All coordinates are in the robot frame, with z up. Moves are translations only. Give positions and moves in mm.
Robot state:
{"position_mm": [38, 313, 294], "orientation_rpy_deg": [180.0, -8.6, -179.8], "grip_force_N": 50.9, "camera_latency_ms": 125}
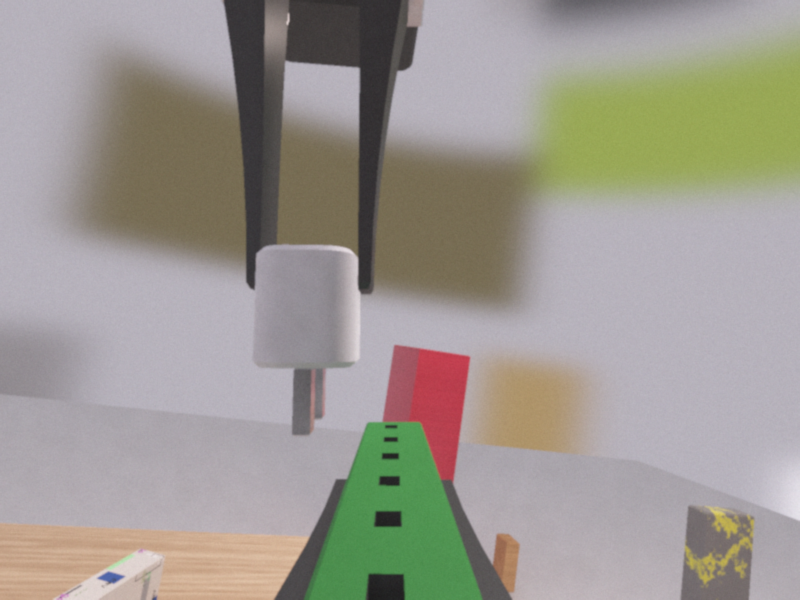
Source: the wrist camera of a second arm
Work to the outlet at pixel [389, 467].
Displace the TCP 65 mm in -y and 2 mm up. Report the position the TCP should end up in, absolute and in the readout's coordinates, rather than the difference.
[38, 248, 296]
